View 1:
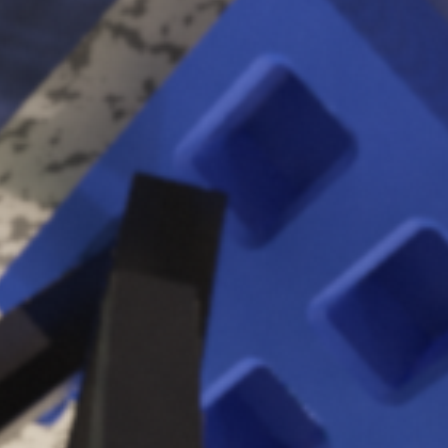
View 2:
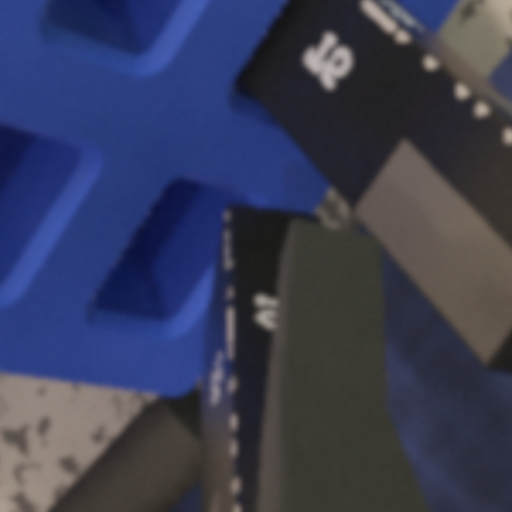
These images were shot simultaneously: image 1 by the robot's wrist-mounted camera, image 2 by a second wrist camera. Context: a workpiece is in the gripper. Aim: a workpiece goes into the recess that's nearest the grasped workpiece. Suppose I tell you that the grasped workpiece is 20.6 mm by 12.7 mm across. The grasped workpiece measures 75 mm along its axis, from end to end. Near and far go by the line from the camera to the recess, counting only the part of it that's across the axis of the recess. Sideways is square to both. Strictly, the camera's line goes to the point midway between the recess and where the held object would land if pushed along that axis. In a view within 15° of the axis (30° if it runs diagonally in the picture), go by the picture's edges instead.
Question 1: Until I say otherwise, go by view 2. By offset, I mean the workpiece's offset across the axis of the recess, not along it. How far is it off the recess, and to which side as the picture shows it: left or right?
7.9 mm to the right
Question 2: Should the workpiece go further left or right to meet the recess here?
left
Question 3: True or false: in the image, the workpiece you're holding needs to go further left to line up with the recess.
True
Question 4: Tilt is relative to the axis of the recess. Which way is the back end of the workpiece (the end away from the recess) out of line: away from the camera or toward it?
Toward it
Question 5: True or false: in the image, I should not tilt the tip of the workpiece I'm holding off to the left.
False
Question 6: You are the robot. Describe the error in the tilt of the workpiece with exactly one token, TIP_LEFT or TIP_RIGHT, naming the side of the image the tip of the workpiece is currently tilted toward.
TIP_RIGHT
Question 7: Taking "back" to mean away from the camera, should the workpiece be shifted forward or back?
back
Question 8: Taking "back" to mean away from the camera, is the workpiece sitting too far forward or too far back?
too far forward
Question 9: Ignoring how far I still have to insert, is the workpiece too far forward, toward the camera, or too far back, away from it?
It's too far forward.
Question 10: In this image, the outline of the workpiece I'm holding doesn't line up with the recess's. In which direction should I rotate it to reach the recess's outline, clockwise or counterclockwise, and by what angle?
Clockwise, 22.4°.
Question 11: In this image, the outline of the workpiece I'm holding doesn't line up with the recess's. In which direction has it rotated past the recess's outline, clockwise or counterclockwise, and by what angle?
Counterclockwise, 22.4°.
